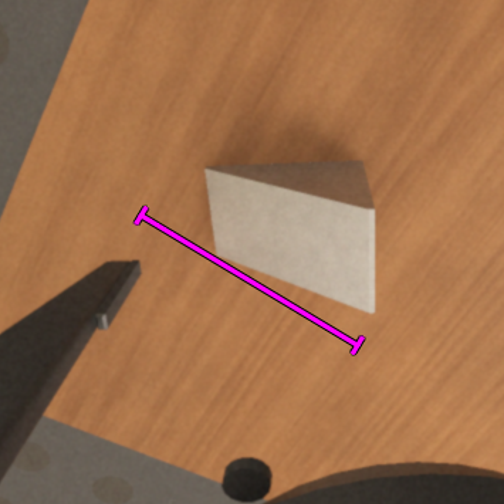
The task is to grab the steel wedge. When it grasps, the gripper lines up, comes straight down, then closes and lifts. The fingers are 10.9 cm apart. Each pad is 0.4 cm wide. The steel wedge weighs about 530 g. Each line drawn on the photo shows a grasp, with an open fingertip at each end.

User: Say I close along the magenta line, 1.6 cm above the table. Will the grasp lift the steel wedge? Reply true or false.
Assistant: false
